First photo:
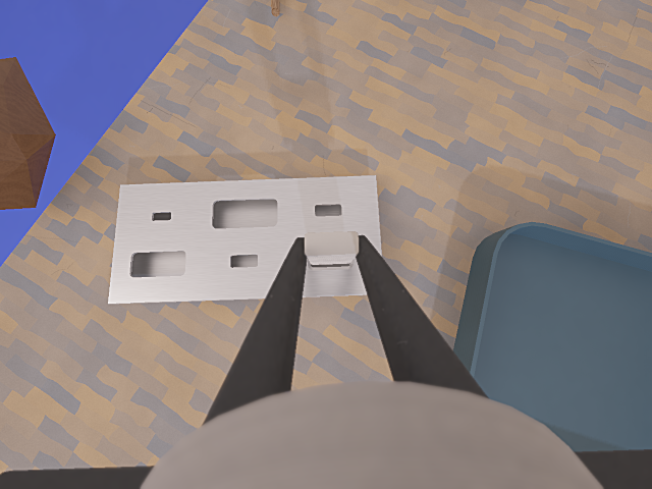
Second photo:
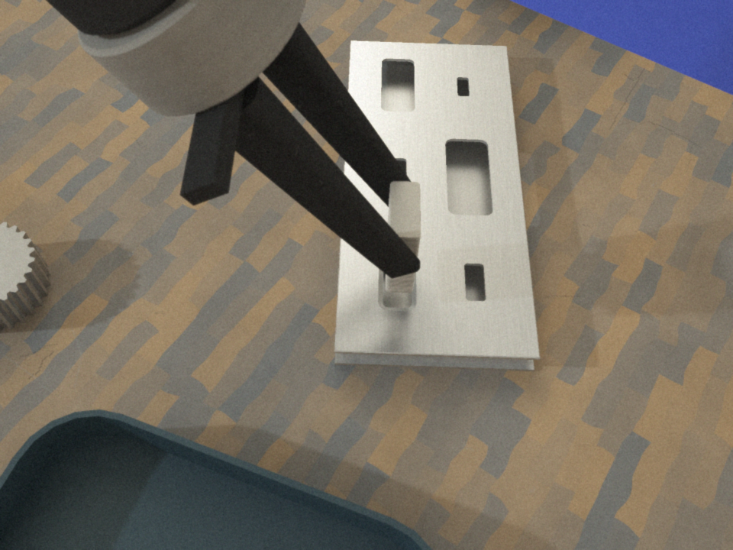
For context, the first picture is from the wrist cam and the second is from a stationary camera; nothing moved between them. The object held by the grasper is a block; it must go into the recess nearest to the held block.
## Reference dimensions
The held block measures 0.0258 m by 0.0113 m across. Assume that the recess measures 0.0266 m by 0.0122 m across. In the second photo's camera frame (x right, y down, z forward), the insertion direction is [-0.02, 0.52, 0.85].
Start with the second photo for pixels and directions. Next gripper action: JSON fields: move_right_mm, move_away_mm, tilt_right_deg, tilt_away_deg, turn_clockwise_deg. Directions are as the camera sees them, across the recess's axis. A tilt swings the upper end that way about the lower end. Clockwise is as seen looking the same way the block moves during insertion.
{"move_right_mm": -0.2, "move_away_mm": 0.0, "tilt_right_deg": 0, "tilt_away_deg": 0, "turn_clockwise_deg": 0}
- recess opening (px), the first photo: (330, 257)
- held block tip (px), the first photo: (330, 255)
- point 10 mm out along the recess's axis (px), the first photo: (330, 255)
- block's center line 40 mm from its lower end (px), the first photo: (331, 243)
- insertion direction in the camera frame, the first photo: [0.01, 0.17, 0.99]
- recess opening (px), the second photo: (397, 279)
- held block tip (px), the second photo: (399, 266)
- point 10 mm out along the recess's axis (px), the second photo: (398, 267)
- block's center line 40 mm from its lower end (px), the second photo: (405, 208)
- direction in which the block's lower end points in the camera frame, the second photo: [-0.01, 0.52, 0.85]
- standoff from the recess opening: 10.8 mm
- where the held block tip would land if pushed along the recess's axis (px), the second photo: (397, 279)
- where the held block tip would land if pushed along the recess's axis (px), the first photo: (330, 257)
